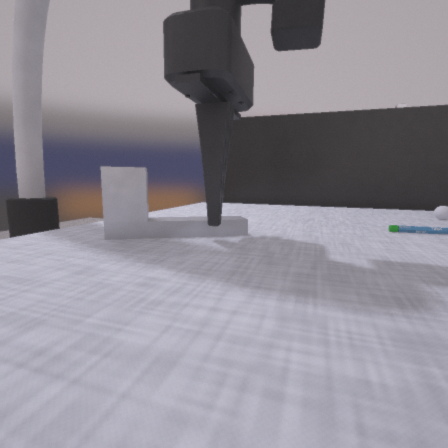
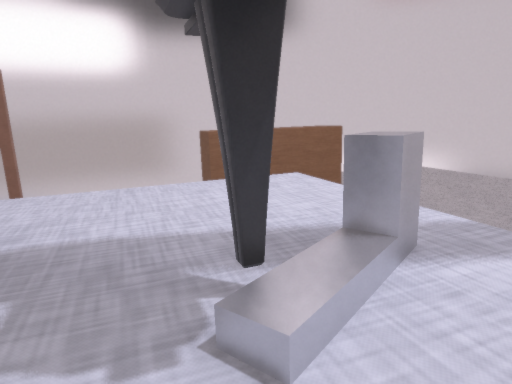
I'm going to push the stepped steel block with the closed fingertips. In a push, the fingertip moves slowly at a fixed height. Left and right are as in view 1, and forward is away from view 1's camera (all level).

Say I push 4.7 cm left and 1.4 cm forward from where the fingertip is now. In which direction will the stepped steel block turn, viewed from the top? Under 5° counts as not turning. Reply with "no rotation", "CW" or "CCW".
CCW
